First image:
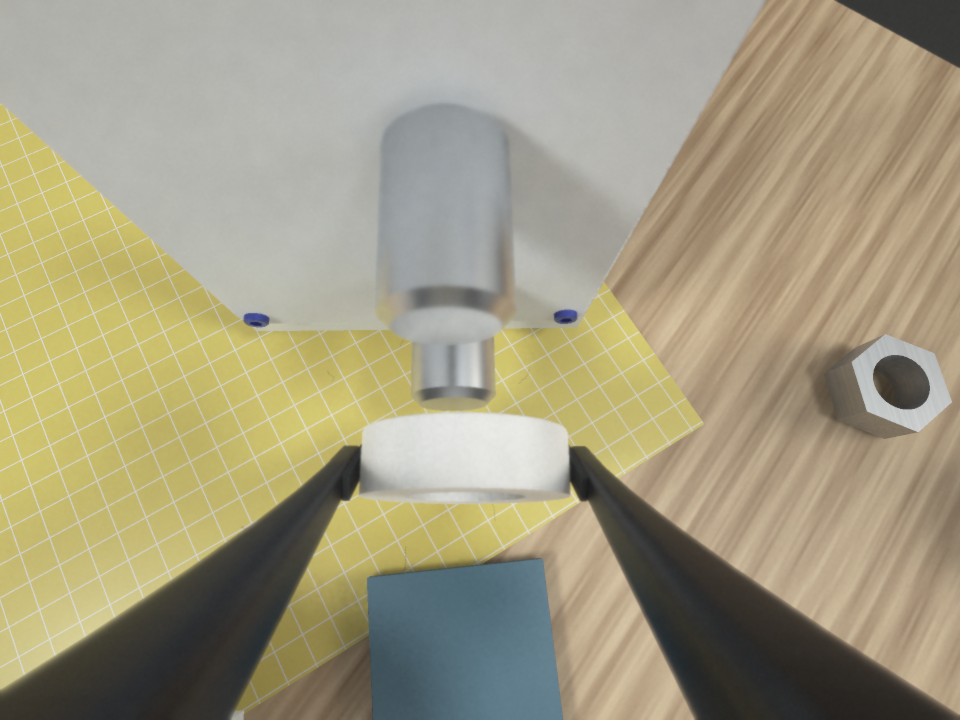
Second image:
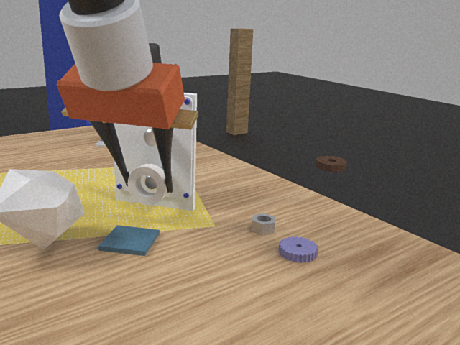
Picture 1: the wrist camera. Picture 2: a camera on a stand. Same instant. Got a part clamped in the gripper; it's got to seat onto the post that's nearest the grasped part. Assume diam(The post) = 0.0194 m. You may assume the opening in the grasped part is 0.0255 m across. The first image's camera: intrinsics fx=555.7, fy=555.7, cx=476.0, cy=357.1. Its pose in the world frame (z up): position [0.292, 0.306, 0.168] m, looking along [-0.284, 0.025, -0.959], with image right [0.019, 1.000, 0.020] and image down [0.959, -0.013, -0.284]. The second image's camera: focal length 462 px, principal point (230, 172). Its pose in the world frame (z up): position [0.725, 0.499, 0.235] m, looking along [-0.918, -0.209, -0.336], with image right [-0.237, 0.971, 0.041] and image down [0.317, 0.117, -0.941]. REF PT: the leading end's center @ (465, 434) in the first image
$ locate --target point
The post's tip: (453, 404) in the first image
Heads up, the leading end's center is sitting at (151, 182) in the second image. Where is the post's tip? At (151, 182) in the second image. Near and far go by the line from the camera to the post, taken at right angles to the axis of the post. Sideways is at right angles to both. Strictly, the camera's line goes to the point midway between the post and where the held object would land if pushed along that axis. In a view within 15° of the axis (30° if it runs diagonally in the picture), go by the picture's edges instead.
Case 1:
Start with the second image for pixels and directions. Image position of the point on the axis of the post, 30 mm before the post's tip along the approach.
(140, 192)

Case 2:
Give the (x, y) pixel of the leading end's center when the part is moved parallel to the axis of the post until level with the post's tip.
(153, 180)

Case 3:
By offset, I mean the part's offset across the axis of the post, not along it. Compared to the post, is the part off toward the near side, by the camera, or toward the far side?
Toward the near side, 4.1 mm.

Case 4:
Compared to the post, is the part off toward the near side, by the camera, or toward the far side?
Toward the near side, 4.1 mm.

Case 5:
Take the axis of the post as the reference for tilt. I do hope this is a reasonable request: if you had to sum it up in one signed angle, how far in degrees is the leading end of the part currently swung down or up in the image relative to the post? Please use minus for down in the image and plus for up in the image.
-2°

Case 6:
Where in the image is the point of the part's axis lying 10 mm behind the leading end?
(147, 185)

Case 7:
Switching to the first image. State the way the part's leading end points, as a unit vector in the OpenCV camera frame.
[0.00, -0.95, 0.31]

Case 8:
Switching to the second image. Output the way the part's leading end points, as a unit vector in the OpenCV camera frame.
[0.25, -0.29, 0.92]

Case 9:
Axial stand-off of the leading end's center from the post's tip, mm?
7.2 mm

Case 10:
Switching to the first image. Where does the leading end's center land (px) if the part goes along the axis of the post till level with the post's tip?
(465, 401)

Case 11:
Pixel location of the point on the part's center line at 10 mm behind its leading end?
(465, 480)

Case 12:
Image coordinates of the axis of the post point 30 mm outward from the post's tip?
(454, 543)

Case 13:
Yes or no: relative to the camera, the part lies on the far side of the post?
No
